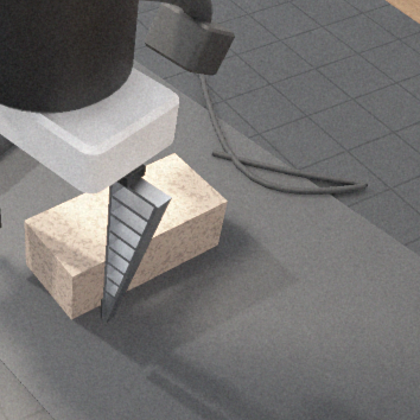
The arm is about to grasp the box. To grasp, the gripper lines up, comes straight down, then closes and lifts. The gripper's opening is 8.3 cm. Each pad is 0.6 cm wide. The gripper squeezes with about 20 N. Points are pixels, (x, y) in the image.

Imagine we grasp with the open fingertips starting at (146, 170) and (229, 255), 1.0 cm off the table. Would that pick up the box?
Yes
